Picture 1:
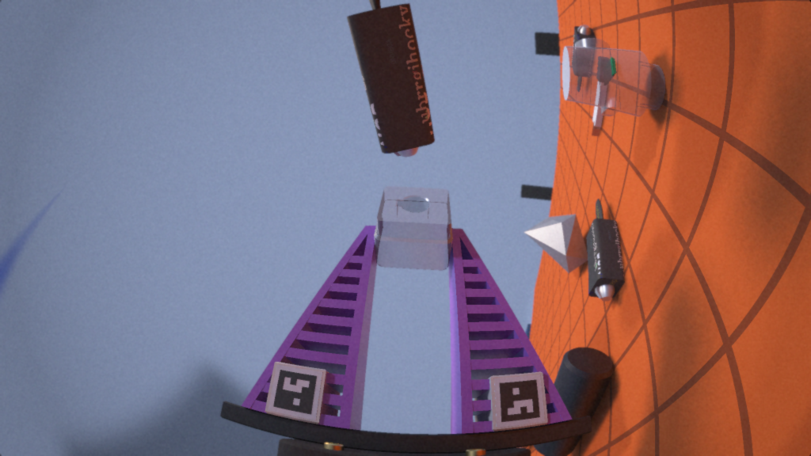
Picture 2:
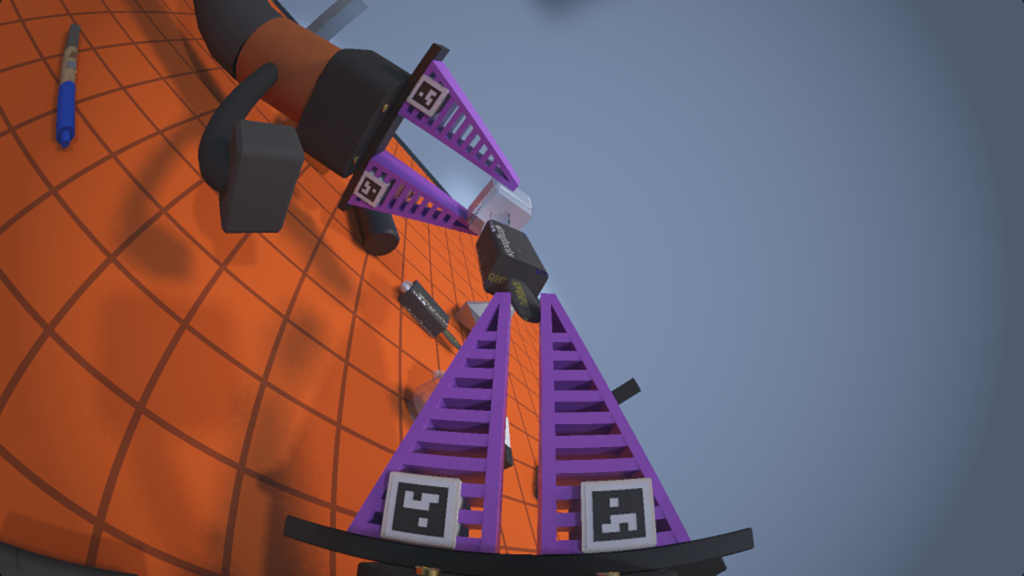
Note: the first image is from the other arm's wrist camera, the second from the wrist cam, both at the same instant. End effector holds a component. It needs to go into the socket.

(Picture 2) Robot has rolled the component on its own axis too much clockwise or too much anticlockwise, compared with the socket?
anticlockwise

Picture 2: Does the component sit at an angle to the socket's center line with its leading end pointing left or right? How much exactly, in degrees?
Left, 6°

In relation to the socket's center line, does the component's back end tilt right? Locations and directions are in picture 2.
Yes

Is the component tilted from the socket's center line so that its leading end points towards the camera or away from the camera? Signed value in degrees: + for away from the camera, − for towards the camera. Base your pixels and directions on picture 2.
10

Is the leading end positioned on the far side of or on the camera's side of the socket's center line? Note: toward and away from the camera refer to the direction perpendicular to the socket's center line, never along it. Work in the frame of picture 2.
Camera's side

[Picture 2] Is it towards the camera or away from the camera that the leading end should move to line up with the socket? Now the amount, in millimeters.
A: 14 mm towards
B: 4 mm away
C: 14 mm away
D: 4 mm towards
B

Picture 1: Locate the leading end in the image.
[408, 152]

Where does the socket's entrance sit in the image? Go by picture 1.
[415, 203]

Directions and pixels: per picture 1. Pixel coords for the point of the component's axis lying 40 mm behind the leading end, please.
[383, 36]

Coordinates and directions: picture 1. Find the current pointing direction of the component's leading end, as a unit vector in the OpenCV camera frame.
[0.19, 0.75, 0.64]

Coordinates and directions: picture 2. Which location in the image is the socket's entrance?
[499, 222]

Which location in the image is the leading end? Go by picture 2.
[499, 237]

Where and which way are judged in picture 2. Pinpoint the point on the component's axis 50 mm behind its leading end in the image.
[517, 284]

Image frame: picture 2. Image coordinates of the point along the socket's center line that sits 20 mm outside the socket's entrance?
[501, 240]

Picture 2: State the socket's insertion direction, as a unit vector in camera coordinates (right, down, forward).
[-0.06, -0.63, 0.78]

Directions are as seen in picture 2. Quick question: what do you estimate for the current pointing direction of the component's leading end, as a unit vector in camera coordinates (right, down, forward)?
[-0.16, -0.47, 0.87]

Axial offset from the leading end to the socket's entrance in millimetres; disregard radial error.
23 mm

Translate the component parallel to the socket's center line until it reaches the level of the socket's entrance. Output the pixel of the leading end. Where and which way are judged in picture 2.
[498, 215]

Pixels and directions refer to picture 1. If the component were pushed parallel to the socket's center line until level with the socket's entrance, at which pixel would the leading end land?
[407, 207]

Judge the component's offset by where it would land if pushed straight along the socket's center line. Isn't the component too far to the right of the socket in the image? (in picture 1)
No

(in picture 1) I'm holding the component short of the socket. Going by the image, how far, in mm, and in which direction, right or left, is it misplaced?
3 mm, left
